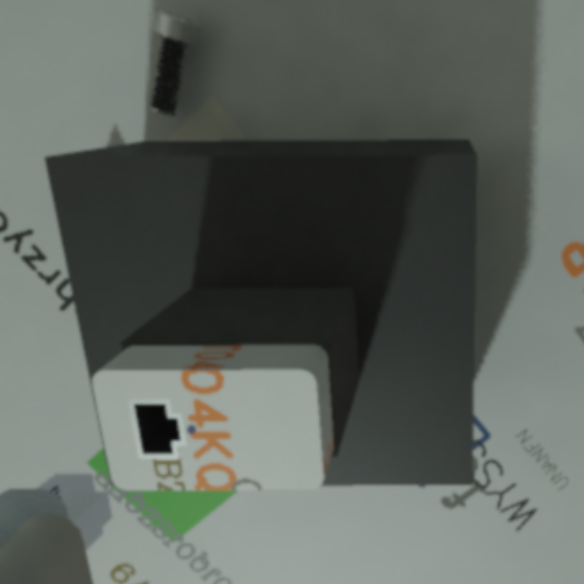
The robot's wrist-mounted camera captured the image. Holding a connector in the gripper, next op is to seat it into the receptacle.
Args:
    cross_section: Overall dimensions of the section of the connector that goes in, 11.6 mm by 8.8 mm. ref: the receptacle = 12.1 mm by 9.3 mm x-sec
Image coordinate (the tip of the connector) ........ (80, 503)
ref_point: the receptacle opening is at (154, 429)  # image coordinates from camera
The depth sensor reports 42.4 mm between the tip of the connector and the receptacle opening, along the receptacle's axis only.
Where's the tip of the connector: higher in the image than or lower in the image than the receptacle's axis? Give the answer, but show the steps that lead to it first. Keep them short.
Tip at (80, 503), receptacle at (154, 429)
Gap along the axis ≈ 42.4 mm
Pushed straight in, it lands at (152, 422)
Its miss has a component of 7.6 px up in the image
Scale that way ≈ 4.23 px/mm
Offset = 7.6 / 4.23 = 1.8 mm
Answer: Higher
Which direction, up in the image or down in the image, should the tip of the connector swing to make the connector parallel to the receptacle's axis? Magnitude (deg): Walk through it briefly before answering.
Tip at (80, 503)
10 mm back along its center line: (55, 525)
If it were straight, that would be at (58, 528)
The difference has a component of 2.6 px up in the image
At about 5.36 px/mm, that's 2.6 / 5.36 = 0.5 mm
Its tail end leans asin(0.5 / 10) = 3° that way, so its tip points down in the image
Answer: Up, 3 deg
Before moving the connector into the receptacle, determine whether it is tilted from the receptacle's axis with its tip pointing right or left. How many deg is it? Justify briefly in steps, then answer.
Tip at (80, 503)
10 mm back along its center line: (55, 525)
If it were straight, that would be at (58, 528)
The difference has a component of 2.9 px left
At about 5.85 px/mm, that's 2.9 / 5.85 = 0.5 mm
Its tail end leans asin(0.5 / 10) = 3° that way, so its tip points right
Answer: Right, 3 deg
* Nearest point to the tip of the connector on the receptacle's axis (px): (83, 512)
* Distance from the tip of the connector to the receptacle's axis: 1.8 mm
